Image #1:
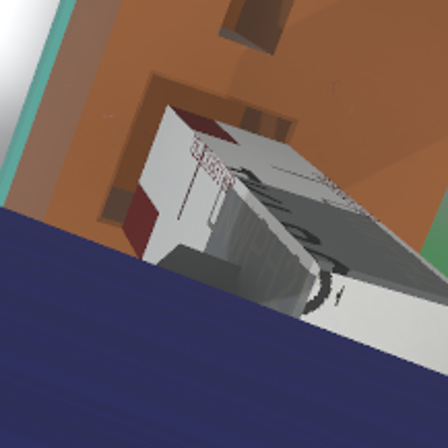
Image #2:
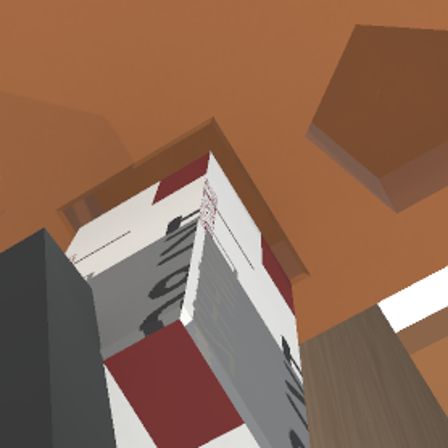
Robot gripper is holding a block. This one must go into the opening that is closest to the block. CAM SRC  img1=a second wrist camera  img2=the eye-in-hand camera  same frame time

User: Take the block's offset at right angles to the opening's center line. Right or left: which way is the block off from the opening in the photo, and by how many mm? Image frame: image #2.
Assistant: Right, 1 mm

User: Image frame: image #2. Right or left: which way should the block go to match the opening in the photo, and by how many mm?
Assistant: Left, 1 mm
